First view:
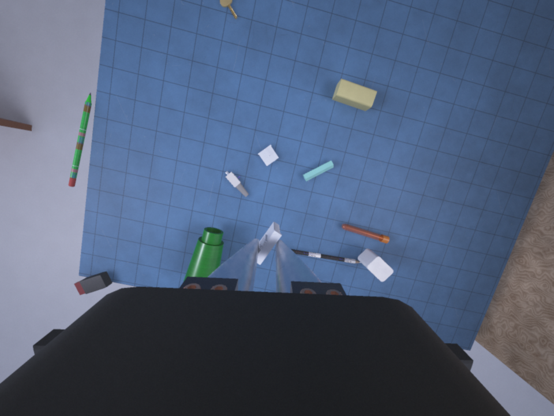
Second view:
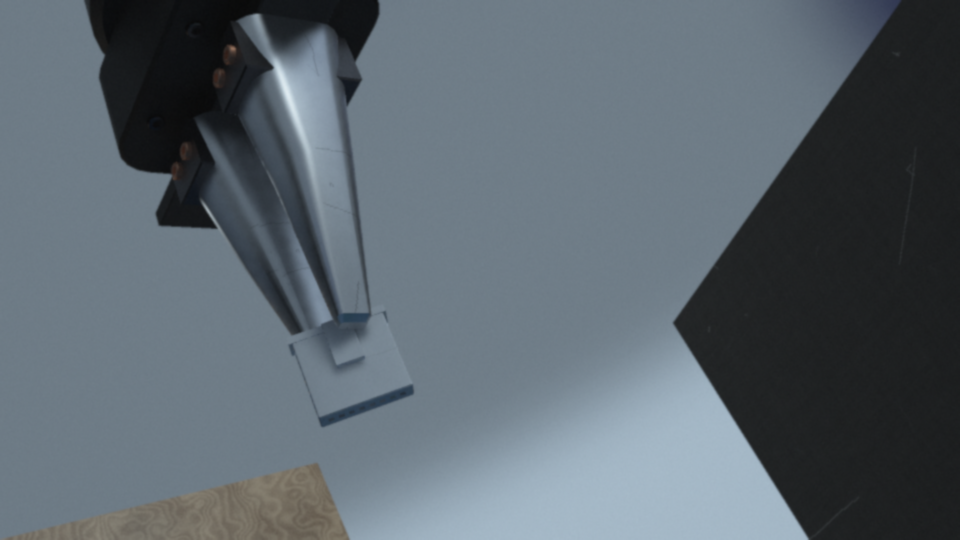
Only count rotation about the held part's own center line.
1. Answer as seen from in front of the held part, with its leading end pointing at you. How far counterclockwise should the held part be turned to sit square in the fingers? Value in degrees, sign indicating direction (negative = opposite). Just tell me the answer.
-31.3

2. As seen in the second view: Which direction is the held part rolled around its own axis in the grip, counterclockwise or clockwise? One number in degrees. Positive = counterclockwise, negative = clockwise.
31.3

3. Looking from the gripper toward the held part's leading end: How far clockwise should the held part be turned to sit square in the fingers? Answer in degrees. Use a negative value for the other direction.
-31.3

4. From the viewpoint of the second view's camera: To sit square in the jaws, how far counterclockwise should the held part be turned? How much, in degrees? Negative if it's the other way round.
-31.3
